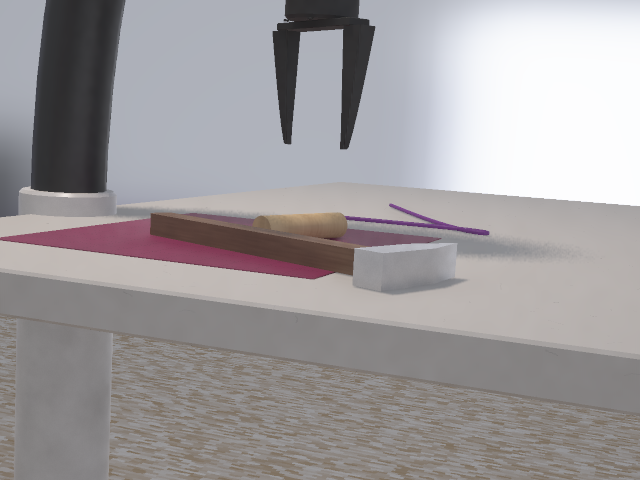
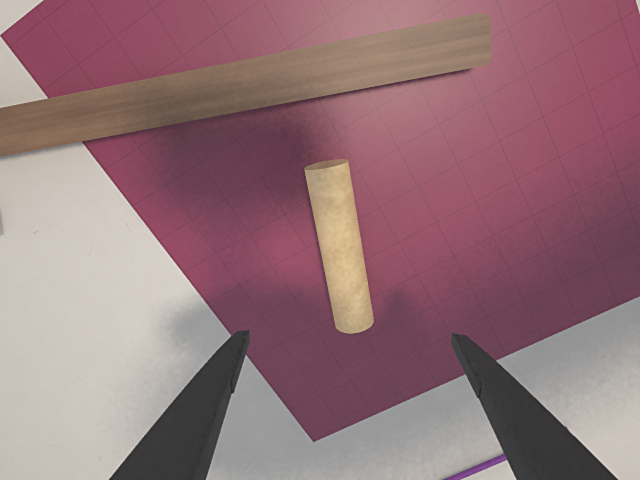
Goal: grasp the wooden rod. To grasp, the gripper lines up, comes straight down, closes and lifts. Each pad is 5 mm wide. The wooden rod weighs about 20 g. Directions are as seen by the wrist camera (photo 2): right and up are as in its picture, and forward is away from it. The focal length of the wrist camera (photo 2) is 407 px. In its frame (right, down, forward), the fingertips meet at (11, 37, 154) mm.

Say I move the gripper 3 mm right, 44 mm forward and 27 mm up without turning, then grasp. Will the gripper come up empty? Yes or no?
Yes

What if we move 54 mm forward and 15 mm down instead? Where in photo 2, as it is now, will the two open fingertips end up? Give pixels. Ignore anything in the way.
(268, 340) and (417, 343)

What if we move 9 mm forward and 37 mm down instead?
(253, 421) and (444, 425)

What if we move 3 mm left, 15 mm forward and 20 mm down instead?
(248, 375) and (432, 378)

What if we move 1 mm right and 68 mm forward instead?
(272, 306) and (412, 308)

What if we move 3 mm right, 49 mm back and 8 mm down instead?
(227, 409) and (524, 415)

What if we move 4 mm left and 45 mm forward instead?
(257, 313) and (413, 316)

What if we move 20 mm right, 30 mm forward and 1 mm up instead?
(306, 316) and (475, 319)
